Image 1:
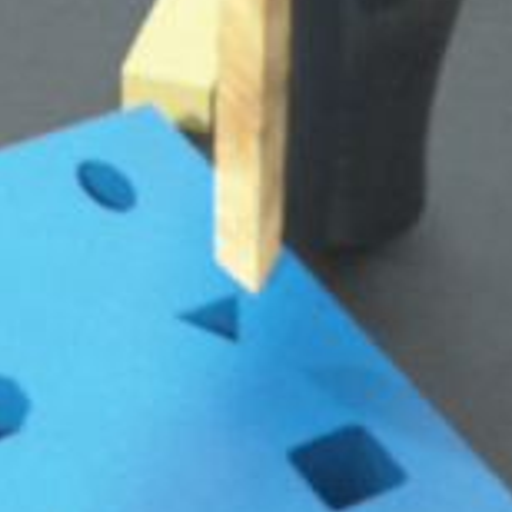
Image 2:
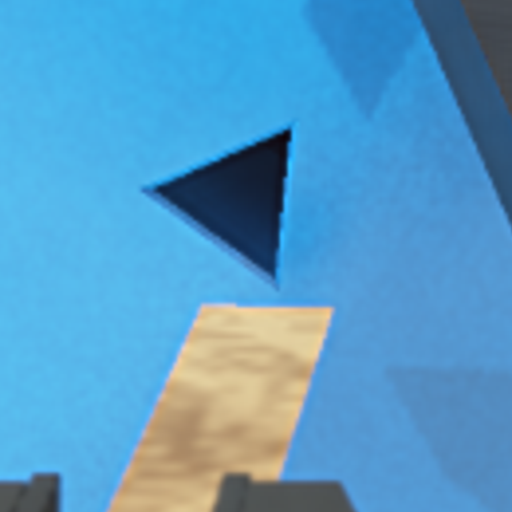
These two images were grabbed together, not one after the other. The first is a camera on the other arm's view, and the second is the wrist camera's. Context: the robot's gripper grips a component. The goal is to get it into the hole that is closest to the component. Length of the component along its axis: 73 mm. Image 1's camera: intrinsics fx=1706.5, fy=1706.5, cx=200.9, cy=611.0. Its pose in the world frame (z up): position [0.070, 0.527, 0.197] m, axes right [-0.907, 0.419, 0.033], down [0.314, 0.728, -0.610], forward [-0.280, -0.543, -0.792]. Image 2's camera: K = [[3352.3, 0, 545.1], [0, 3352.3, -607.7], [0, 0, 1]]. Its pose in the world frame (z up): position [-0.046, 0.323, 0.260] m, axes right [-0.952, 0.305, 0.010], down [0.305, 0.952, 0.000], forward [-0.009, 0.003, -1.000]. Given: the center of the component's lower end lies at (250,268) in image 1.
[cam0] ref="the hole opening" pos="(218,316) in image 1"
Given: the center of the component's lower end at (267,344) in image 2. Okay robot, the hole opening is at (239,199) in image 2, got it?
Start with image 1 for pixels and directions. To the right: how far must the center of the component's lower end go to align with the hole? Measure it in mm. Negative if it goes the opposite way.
-3.9
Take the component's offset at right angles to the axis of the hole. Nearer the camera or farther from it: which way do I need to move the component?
Farther from it.
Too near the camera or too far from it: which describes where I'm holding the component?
Too near the camera.
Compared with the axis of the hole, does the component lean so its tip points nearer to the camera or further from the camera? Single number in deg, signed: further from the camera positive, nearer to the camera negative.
1.5
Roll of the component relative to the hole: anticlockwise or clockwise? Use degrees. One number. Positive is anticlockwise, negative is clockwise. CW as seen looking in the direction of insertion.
-23.7
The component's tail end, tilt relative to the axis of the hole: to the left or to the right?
Left
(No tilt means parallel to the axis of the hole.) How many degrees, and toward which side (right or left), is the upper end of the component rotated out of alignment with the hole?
2.1° to the left
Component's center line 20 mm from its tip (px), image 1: (253,144)
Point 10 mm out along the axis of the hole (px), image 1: (221,260)
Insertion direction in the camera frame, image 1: [-0.03, 0.61, 0.79]
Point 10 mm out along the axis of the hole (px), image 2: (226,237)
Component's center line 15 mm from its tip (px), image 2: (238,421)
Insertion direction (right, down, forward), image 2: [-0.01, 0.00, 1.00]
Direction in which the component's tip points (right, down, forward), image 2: [0.03, -0.02, 1.00]
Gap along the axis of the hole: 13.5 mm
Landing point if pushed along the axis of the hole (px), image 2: (282,287)
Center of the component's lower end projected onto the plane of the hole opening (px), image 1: (244,344)
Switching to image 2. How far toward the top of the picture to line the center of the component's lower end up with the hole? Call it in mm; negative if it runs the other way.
5.9
